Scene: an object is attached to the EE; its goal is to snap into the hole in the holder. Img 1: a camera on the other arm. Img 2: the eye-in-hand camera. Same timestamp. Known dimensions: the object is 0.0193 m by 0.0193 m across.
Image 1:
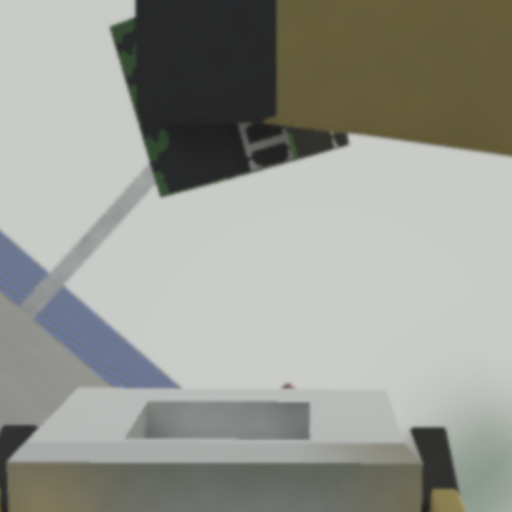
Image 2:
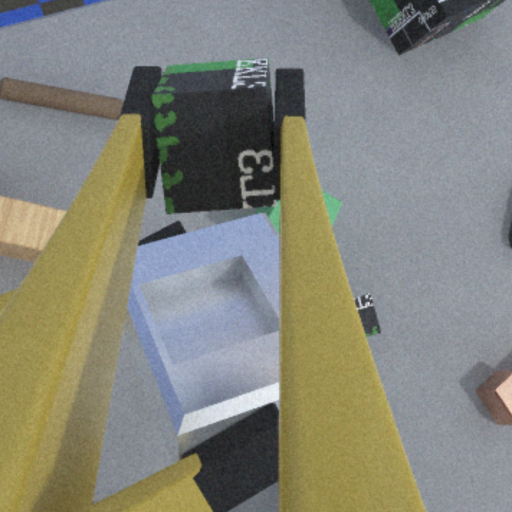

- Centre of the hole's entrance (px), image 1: (223, 419)
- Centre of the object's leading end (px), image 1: (258, 171)
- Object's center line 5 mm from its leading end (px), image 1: (247, 133)
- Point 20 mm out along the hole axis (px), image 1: (222, 269)
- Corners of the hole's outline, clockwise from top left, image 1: (147, 400), (309, 401), (310, 439), (123, 439)
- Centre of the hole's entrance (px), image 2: (209, 306)
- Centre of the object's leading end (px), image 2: (225, 188)
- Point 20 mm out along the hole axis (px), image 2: (207, 230)
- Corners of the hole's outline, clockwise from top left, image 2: (139, 284), (241, 255), (284, 328), (172, 365)
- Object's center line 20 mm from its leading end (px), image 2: (214, 84)
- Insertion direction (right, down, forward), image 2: [-0.02, 0.88, 0.48]
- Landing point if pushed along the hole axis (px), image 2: (227, 318)
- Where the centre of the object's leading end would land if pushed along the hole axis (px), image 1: (258, 415)
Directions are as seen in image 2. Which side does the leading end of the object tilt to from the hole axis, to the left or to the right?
Right
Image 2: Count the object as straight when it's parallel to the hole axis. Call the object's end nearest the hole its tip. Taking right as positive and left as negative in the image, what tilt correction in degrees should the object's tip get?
-4°
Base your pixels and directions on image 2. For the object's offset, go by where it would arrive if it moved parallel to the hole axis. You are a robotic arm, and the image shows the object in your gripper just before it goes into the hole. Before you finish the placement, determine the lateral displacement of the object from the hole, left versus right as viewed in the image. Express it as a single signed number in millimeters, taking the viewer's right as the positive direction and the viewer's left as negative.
+3.5 mm
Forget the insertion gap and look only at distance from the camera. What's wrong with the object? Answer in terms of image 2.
Too close to the camera.
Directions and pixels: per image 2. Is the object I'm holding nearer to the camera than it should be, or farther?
It's nearer than it should be.
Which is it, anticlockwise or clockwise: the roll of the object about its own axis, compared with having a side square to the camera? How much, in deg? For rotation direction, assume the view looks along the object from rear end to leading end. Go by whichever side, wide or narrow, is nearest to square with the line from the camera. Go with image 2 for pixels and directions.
Clockwise, 6°
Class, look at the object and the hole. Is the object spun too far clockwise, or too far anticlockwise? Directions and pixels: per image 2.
clockwise
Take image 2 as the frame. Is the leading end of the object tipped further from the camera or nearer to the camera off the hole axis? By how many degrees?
Nearer, 15°
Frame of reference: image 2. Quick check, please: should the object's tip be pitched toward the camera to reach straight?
No
